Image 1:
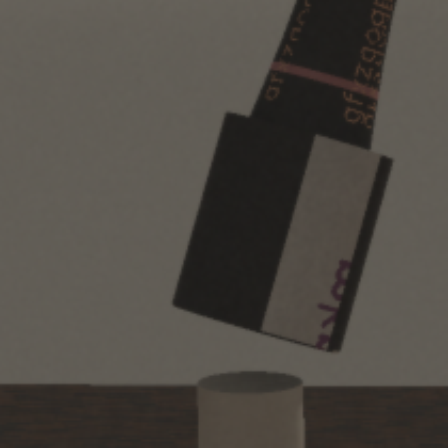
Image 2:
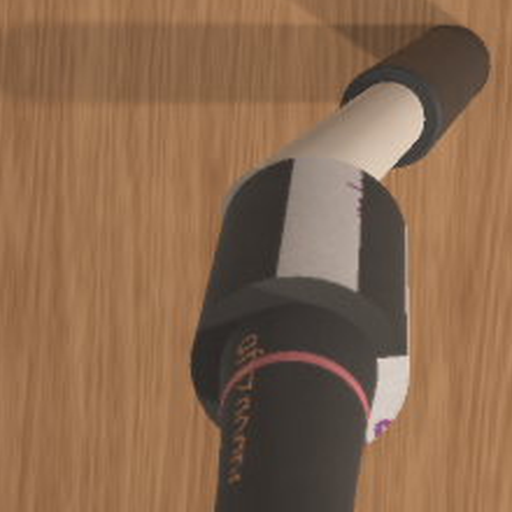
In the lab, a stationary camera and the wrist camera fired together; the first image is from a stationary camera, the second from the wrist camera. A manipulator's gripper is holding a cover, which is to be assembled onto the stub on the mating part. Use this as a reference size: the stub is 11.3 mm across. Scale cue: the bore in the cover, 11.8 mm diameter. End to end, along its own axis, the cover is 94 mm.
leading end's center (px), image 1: [254, 329]
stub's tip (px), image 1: [249, 382]
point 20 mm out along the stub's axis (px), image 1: [245, 198]
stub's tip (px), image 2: [270, 220]
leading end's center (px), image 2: [314, 238]
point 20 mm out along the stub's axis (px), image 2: [212, 271]
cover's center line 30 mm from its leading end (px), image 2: [292, 433]
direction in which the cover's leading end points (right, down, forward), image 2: [0.04, -0.32, 0.95]
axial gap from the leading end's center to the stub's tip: 4.6 mm
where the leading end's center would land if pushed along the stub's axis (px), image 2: [324, 227]
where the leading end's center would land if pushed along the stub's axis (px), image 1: [255, 370]
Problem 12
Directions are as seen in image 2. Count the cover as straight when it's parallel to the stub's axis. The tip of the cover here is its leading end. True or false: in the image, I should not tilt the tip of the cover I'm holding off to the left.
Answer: True
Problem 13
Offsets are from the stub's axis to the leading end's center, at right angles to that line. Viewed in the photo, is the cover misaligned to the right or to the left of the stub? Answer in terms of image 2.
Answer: Right
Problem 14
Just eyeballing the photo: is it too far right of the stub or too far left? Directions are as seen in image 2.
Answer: It's too far right.
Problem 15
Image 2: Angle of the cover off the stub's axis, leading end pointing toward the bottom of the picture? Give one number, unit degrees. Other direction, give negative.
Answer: -17
